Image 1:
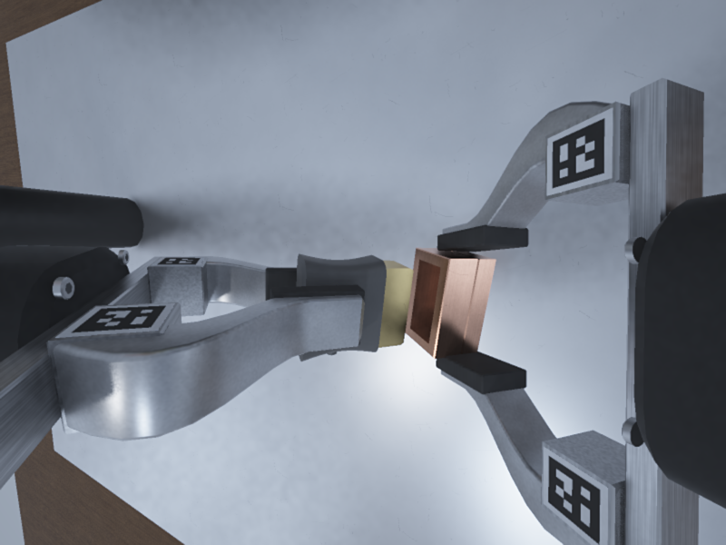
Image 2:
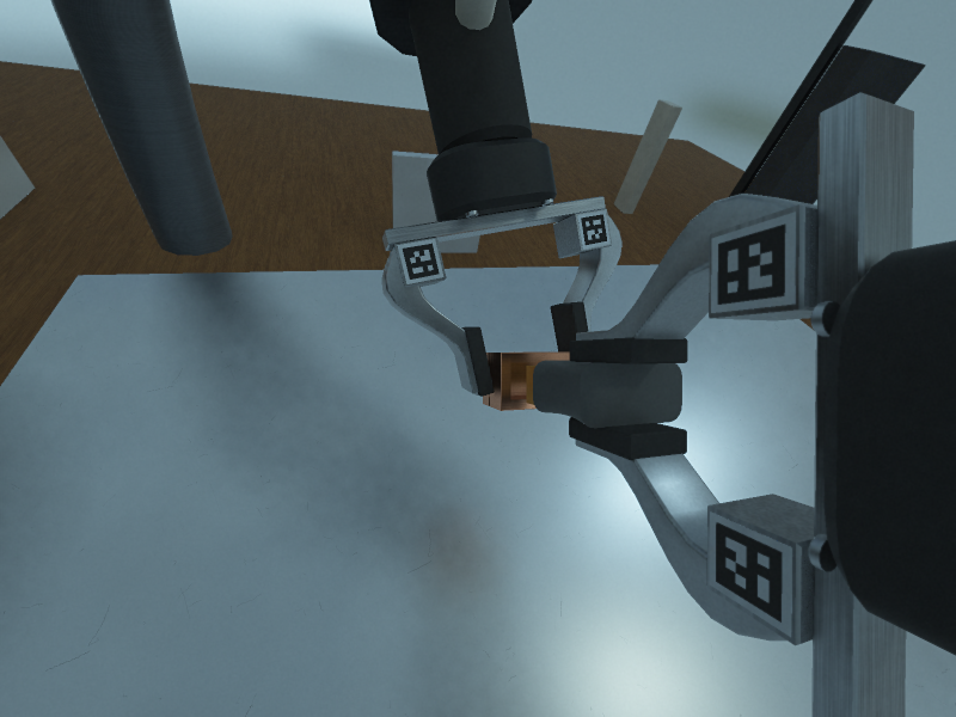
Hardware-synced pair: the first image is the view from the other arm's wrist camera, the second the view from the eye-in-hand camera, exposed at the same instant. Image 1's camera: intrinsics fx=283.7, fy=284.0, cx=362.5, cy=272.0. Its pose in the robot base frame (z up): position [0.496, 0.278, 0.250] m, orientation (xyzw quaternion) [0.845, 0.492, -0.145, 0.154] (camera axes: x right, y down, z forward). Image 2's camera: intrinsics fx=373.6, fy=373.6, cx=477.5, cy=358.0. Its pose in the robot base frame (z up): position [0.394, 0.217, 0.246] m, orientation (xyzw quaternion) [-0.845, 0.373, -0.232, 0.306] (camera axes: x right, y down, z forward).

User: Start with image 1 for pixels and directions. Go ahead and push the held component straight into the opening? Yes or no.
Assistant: Yes. It's lined up and straight, so push it straight in.
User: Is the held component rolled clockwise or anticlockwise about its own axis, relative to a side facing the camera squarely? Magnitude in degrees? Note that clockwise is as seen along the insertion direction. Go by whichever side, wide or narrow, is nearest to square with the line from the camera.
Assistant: clockwise, 21°
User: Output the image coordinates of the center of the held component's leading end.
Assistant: [400, 301]
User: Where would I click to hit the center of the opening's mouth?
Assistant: [424, 300]
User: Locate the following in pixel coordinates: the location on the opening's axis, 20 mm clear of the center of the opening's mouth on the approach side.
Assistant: [381, 302]
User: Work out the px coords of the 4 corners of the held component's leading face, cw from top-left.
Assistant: [396, 262], [413, 270], [403, 342], [389, 328]
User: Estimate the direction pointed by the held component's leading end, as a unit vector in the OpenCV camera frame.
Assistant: [0.93, -0.01, 0.37]
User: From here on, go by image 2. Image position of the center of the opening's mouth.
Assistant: [546, 380]
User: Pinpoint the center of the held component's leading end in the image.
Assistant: [560, 382]
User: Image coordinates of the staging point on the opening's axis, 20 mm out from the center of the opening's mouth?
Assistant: [572, 384]
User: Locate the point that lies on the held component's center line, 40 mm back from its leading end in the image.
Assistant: [631, 393]
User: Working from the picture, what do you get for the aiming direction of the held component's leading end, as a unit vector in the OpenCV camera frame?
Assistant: [-0.32, -0.02, 0.95]
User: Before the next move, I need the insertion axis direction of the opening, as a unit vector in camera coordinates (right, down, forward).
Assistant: [-0.32, -0.02, 0.95]
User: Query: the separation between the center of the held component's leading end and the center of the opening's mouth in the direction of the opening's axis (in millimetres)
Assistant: 11.5 mm
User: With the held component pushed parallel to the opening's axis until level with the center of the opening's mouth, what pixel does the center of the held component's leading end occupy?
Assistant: [546, 380]
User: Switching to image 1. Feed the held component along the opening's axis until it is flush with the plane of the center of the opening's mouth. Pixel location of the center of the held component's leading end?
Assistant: [423, 300]
